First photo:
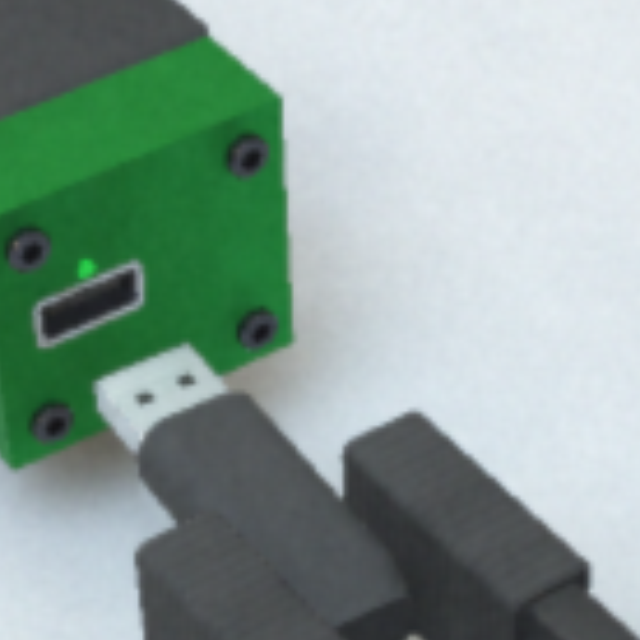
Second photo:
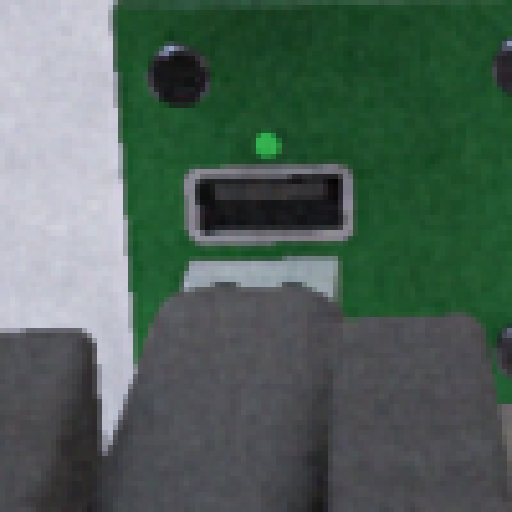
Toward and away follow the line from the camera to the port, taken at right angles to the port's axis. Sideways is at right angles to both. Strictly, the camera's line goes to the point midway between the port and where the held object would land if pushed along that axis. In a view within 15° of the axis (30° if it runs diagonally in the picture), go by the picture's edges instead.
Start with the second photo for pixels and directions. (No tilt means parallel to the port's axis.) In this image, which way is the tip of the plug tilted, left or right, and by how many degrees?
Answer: Right, 2 degrees
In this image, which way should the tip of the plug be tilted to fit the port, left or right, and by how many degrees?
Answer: Left, 2 degrees
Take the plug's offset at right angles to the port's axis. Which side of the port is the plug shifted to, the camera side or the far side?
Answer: The far side, 3 mm.
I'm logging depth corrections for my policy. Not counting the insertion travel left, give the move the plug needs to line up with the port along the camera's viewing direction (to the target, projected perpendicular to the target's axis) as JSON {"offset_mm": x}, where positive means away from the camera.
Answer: {"offset_mm": -3}
